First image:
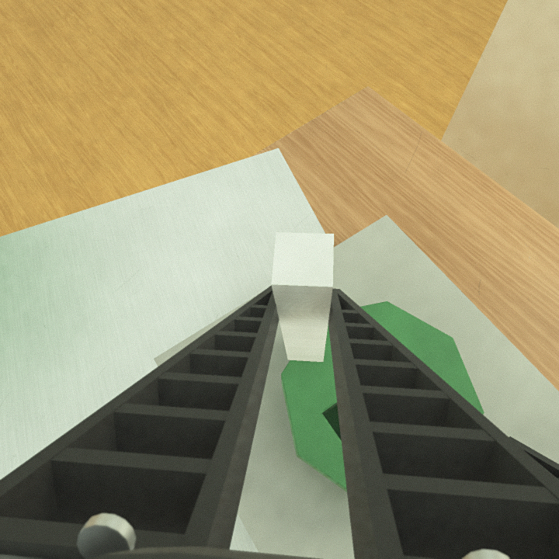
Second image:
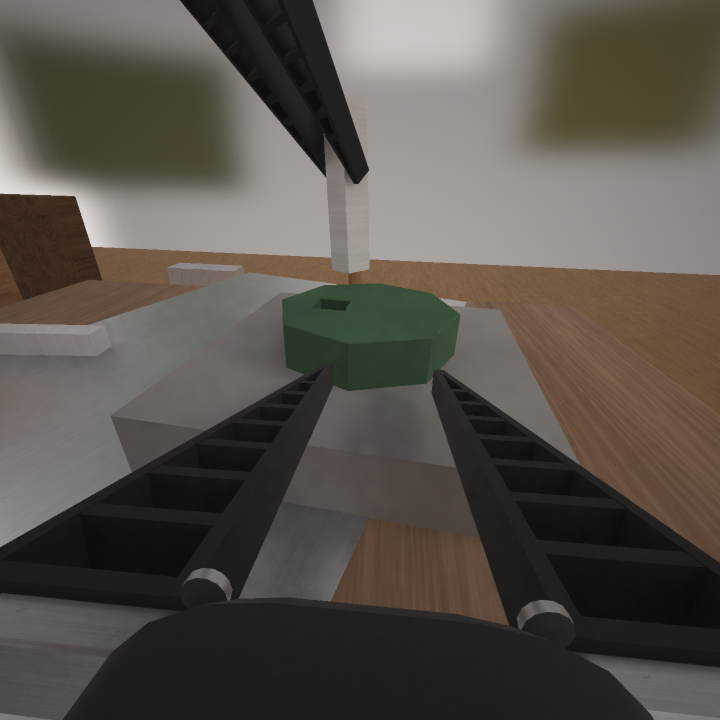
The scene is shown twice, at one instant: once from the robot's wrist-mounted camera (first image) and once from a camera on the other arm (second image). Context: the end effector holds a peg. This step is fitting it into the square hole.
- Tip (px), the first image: [306, 343]
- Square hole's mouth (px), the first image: [348, 418]
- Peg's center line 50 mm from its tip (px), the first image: [305, 311]
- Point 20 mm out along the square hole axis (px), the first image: [354, 413]
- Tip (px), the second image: [350, 269]
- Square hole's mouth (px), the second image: [331, 303]
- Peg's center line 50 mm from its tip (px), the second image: [347, 190]
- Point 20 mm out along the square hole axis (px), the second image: [331, 270]
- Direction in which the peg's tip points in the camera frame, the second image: [0.03, 0.90, 0.43]
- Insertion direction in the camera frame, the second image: [-0.02, 0.89, 0.46]
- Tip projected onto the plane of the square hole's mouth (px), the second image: [350, 285]
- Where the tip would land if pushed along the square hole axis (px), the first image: [305, 349]
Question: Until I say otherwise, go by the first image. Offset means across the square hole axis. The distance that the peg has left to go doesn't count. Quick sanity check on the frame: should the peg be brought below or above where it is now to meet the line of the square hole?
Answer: Below
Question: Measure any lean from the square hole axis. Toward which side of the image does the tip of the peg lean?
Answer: Right
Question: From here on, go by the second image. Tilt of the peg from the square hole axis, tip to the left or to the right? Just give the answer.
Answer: Right
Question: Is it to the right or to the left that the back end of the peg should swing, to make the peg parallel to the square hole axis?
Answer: Right
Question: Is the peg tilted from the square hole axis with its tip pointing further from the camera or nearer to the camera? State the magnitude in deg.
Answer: Nearer, 2°
